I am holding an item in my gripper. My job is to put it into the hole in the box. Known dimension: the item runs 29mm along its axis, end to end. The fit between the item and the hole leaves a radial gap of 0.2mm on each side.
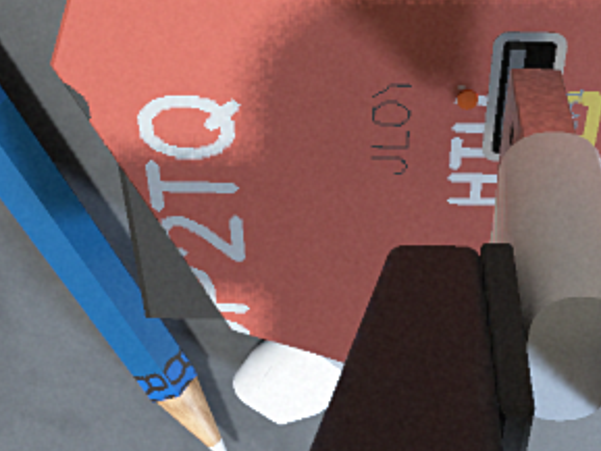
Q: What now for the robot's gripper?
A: It's lined up and straight, so guide it straight in.
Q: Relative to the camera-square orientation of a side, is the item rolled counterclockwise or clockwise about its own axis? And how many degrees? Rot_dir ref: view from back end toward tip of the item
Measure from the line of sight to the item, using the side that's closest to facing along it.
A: 15.3° clockwise
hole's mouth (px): (522, 99)
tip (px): (527, 125)
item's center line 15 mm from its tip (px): (546, 230)
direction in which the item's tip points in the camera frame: [0.00, -0.65, 0.76]
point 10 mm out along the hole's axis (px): (534, 162)
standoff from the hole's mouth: 4.3 mm
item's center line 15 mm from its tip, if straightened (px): (547, 231)
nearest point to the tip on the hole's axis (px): (527, 125)
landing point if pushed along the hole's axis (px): (522, 99)
